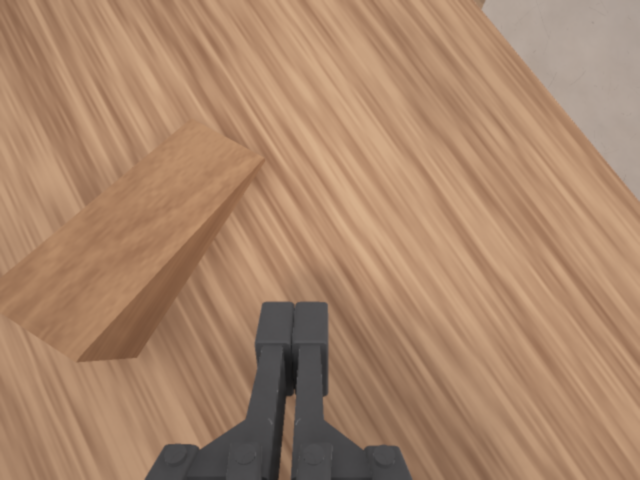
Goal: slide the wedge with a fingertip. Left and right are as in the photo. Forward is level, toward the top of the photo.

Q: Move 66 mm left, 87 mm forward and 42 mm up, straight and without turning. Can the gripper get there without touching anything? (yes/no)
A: yes

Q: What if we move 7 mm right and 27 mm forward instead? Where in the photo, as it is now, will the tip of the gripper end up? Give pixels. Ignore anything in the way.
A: [317, 250]
